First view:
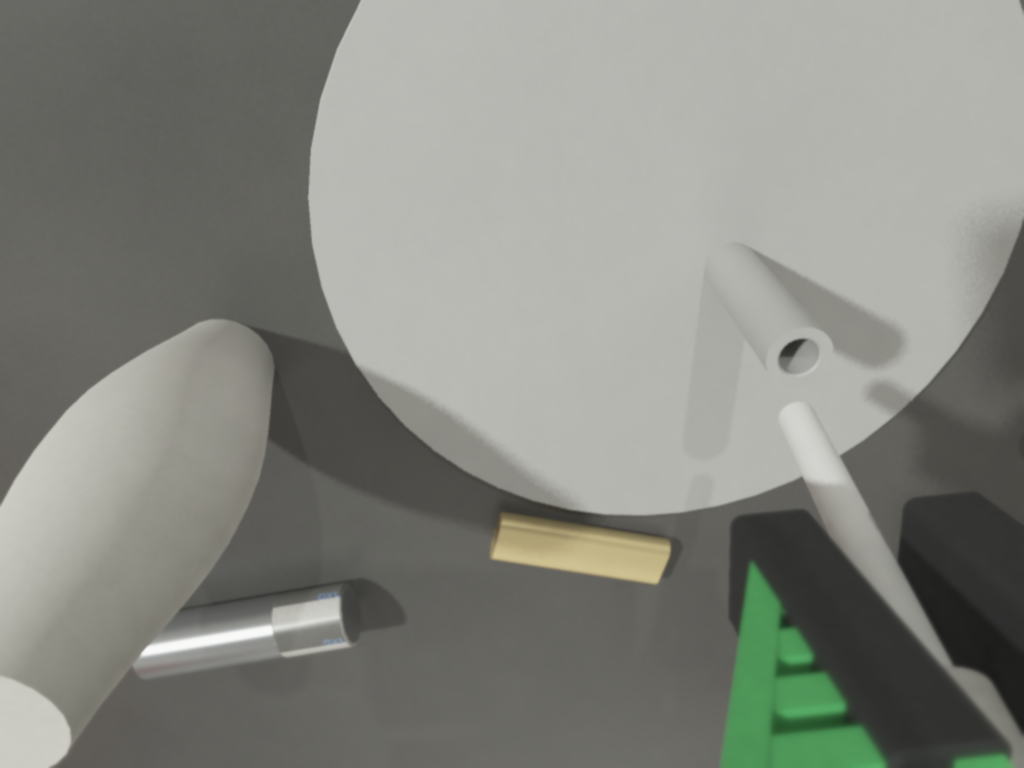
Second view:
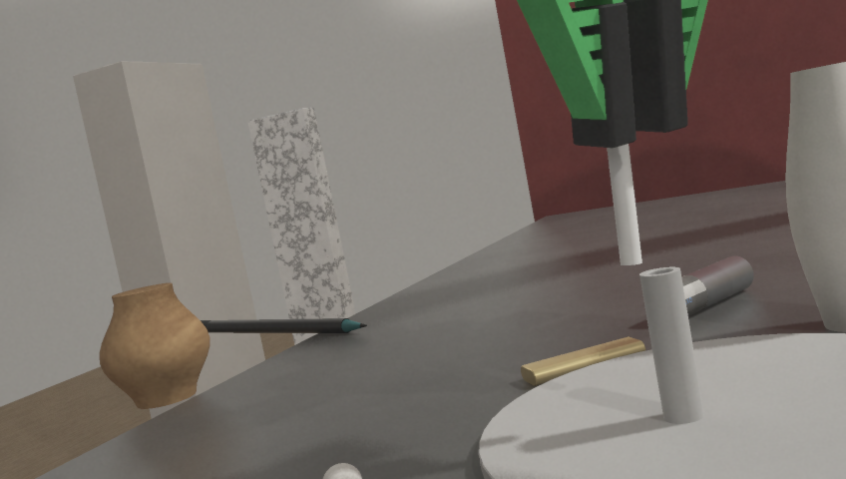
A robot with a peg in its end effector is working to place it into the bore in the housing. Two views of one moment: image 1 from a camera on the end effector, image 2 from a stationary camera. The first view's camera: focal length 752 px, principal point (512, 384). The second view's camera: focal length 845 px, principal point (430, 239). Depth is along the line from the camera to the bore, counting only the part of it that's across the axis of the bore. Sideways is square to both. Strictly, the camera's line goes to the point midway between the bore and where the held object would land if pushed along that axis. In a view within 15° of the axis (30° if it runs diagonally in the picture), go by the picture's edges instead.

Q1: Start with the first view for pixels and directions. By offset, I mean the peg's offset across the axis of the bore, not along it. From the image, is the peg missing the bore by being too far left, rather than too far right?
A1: Yes

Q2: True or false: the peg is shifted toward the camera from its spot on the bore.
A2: False

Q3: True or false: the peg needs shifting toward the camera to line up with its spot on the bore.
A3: True

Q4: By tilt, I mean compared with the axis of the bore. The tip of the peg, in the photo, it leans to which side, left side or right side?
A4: right

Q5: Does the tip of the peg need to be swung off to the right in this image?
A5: No.
